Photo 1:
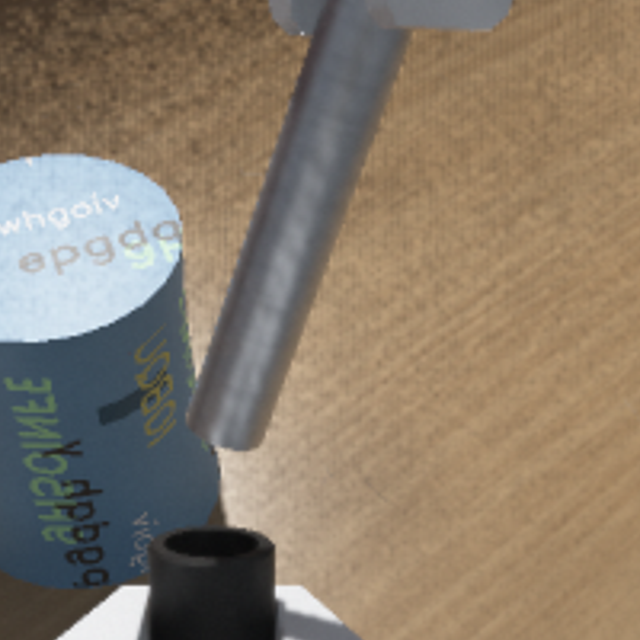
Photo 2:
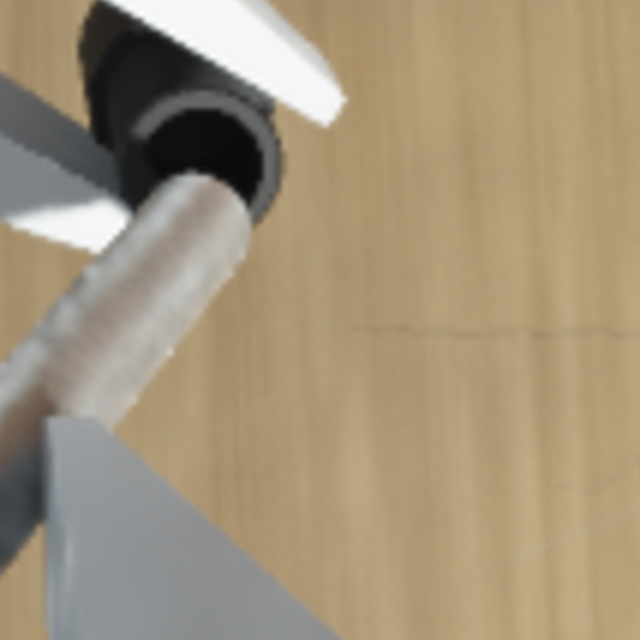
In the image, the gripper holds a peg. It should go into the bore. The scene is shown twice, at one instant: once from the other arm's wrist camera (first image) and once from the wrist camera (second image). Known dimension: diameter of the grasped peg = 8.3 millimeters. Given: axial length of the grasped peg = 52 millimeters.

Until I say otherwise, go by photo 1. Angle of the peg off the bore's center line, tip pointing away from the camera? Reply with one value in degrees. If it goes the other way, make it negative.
17
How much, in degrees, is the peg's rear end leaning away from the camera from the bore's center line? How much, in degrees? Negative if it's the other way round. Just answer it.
-17
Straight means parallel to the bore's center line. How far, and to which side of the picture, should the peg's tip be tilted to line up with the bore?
17° to the right
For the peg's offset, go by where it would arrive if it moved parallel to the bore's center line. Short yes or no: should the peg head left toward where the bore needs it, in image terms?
Yes
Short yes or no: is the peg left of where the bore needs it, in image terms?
No
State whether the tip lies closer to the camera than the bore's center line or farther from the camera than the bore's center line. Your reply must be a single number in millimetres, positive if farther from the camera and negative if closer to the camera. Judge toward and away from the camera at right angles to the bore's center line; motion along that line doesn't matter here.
-0.8
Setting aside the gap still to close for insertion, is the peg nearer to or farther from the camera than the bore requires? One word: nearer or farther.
nearer
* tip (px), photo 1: (224, 428)
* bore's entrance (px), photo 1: (211, 542)
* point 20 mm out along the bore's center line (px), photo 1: (211, 352)
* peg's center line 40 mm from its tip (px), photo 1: (357, 49)
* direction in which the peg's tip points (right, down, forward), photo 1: [-0.29, 0.83, 0.47]
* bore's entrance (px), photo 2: (201, 168)
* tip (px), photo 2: (197, 225)
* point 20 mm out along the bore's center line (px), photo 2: (225, 248)
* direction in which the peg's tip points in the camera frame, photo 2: [0.35, -0.35, 0.87]
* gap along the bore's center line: 12.4 mm
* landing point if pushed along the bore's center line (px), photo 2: (184, 177)
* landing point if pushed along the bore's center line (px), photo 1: (224, 545)
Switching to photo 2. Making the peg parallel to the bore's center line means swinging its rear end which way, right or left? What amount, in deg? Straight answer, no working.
right, 24°
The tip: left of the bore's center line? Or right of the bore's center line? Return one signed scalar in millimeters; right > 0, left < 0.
-1.5
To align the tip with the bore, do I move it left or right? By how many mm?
right, 1.5 mm
